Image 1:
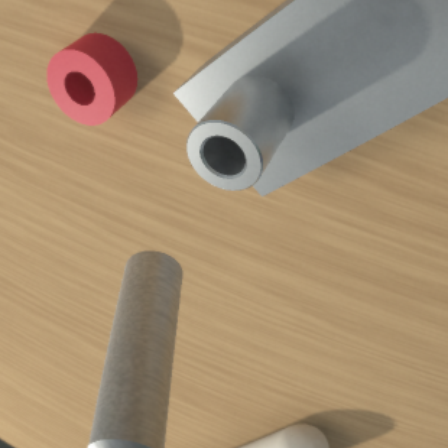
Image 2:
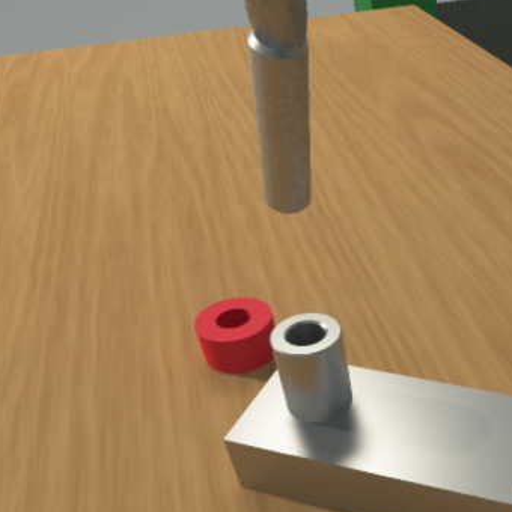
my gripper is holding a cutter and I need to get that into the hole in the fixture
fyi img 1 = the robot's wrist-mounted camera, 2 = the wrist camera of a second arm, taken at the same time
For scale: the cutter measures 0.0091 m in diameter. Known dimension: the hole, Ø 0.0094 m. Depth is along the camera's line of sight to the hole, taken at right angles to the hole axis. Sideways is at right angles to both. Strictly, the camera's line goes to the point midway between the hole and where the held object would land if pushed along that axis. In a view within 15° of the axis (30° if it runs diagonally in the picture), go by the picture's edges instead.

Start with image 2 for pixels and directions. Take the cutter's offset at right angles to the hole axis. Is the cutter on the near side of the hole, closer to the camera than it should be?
Yes
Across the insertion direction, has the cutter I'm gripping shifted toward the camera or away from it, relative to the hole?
It has shifted toward the camera.
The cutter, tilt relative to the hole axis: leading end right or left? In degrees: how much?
6 degrees left
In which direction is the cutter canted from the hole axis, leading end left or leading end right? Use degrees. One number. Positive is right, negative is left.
-6
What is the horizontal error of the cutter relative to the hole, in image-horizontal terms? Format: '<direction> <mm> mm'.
right 1.9 mm
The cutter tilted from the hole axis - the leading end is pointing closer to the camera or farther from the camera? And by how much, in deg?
20 degrees farther
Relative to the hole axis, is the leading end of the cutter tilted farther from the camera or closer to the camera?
Farther
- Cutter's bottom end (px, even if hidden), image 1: (154,267)
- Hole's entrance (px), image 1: (223,157)
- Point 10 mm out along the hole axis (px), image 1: (202,185)
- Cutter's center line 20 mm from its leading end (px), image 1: (137,372)
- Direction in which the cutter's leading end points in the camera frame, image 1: [-0.02, -0.54, 0.84]
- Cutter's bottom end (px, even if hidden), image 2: (287,200)
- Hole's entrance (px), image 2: (305,332)
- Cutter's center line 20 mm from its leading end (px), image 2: (282,111)
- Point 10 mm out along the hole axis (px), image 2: (298,296)
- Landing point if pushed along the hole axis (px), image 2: (314,336)
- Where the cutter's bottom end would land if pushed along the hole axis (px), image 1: (234,154)
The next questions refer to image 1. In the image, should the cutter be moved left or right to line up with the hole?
Left
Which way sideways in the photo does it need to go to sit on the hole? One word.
left
